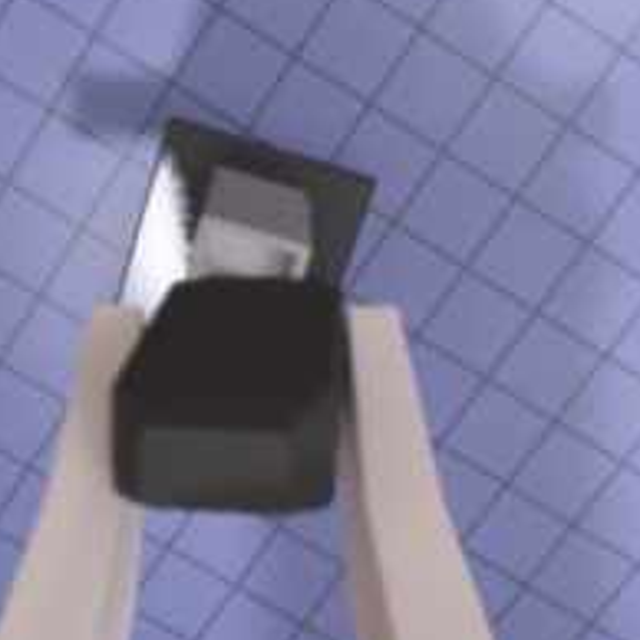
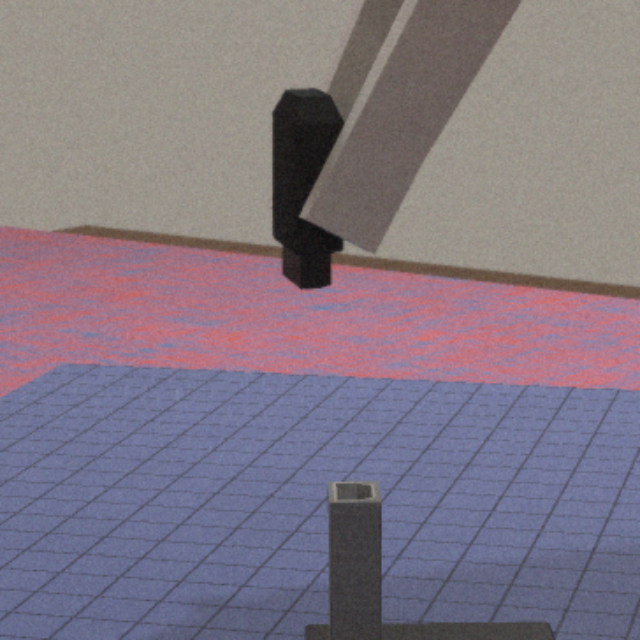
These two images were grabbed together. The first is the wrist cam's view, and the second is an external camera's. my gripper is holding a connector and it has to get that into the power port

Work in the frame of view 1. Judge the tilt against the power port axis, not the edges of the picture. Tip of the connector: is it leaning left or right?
Right.
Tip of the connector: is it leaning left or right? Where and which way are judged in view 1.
Right.
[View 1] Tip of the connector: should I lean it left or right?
Left.
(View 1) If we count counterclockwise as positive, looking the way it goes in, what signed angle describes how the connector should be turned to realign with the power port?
-17°
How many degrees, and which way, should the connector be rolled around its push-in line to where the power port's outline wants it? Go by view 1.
17° clockwise.
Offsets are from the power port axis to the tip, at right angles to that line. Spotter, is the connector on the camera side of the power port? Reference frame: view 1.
Yes
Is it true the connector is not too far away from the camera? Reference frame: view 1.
Yes
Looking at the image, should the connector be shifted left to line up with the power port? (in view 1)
Yes
